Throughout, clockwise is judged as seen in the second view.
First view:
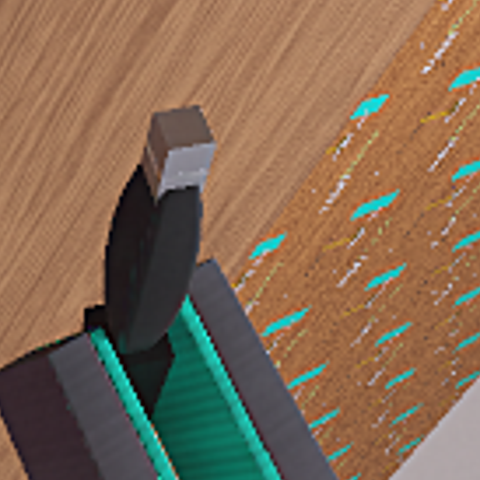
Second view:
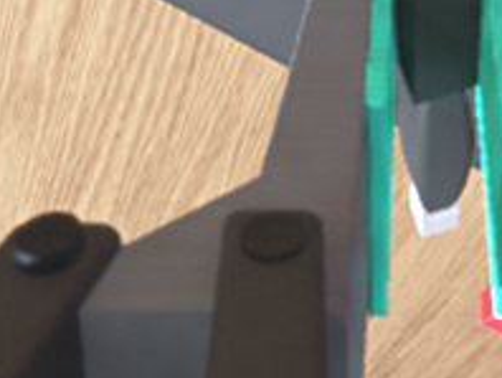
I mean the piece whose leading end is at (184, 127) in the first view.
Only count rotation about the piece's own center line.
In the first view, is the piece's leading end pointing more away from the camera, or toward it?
toward

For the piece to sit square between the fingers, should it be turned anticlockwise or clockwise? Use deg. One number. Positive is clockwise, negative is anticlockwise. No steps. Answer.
19

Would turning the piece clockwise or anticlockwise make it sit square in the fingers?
clockwise
